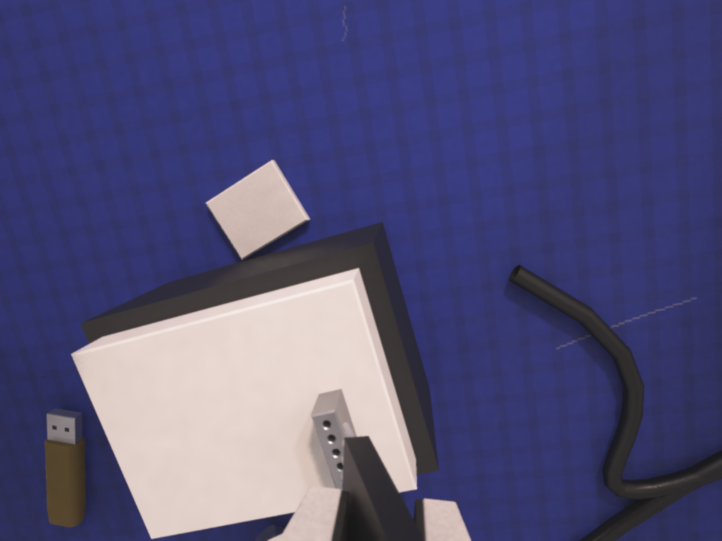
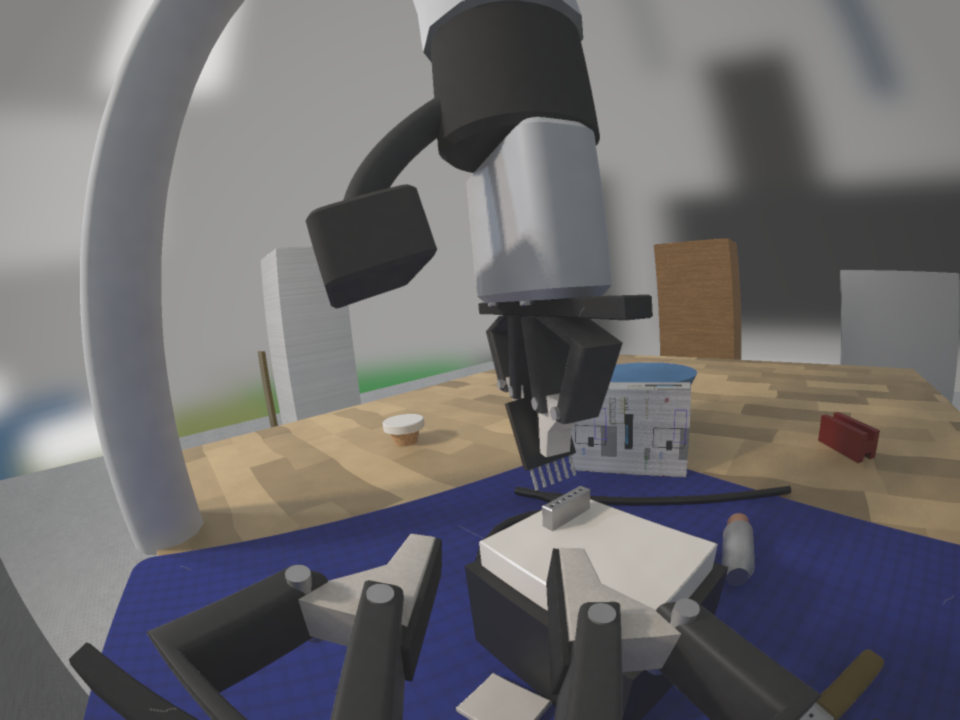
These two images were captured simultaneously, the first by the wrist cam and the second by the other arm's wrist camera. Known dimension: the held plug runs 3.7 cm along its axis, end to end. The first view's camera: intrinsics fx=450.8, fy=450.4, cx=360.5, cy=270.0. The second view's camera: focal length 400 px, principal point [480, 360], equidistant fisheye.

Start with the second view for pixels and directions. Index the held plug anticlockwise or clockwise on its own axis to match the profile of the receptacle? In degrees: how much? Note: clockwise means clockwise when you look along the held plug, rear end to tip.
anticlockwise, 19°
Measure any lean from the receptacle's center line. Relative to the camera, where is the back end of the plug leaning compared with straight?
Away from the camera
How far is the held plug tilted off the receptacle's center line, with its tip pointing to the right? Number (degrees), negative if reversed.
14
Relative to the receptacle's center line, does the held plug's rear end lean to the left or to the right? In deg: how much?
left, 14°
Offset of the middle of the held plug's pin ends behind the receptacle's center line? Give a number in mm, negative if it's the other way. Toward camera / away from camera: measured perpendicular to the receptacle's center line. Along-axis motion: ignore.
0.1
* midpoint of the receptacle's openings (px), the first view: [338, 459]
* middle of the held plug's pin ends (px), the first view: [344, 467]
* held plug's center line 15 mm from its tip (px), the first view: [361, 514]
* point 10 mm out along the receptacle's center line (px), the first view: [331, 491]
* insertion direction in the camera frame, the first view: [0.09, -0.21, 0.97]
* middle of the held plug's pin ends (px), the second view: [556, 482]
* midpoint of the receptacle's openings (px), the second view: [567, 497]
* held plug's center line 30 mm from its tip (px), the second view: [535, 411]
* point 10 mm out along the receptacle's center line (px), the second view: [566, 475]
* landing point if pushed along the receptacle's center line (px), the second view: [556, 497]
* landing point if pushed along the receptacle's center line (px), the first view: [348, 446]
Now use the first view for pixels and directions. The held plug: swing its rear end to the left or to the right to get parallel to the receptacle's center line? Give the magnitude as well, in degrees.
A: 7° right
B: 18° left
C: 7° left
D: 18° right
B
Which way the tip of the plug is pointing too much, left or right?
It points too much to the left.
